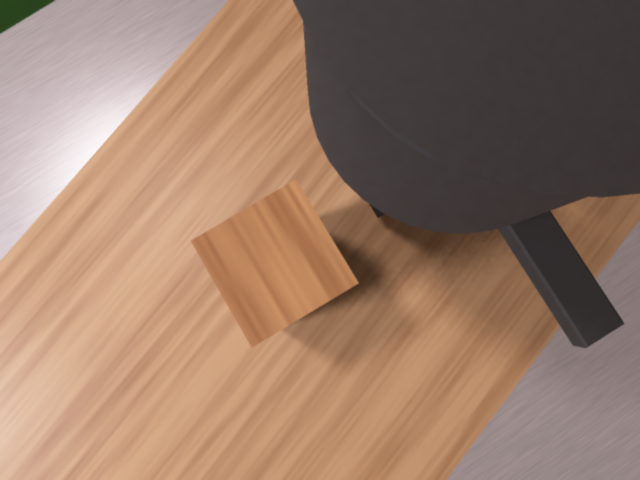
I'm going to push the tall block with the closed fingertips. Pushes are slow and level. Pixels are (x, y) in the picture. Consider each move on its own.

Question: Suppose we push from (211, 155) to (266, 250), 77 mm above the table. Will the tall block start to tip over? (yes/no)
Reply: yes

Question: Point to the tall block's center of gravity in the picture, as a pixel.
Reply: (285, 269)

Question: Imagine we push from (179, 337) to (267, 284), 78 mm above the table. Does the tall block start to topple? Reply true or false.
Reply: true
